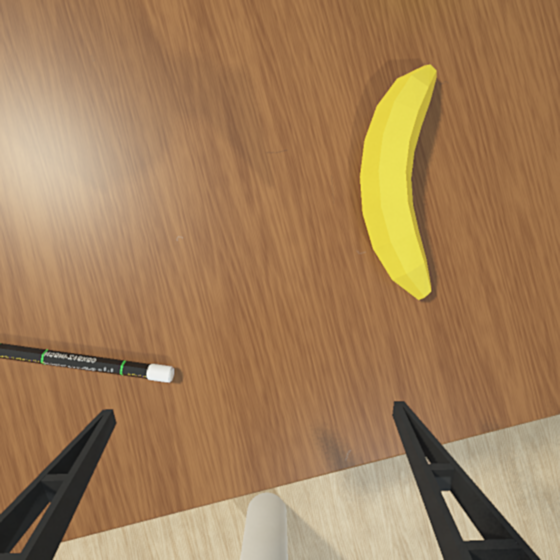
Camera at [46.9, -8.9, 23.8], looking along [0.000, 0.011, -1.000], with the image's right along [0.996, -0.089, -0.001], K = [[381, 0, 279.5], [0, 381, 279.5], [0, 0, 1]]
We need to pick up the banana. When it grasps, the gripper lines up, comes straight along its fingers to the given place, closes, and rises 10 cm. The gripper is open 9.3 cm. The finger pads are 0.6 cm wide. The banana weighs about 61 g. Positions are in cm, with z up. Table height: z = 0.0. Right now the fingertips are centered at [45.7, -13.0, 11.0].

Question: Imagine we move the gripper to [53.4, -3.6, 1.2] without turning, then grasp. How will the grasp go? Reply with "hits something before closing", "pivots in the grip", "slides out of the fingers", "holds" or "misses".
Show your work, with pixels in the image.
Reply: Open fingertips: [302, 189] and [458, 184]
Their height above the table: 1.2 cm
Way in: clear.
The fingers overlap it by 1.7 cm from their tips.
Width at the pads: 2.9 cm
Once gripped, the pads press on it head-on.
Weight: about 61 g
Center of mass: [396, 178]
The pads can hold that.
Answer: holds

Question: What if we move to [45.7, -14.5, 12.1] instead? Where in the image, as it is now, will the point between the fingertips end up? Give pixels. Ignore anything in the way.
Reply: [255, 470]

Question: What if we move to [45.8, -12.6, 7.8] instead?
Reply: [260, 376]

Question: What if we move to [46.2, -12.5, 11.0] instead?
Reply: [266, 394]

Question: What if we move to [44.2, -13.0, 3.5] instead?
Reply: [235, 367]

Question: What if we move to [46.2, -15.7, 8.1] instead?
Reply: [276, 453]

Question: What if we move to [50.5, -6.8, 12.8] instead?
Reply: [396, 202]

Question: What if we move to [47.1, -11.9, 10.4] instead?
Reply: [290, 368]
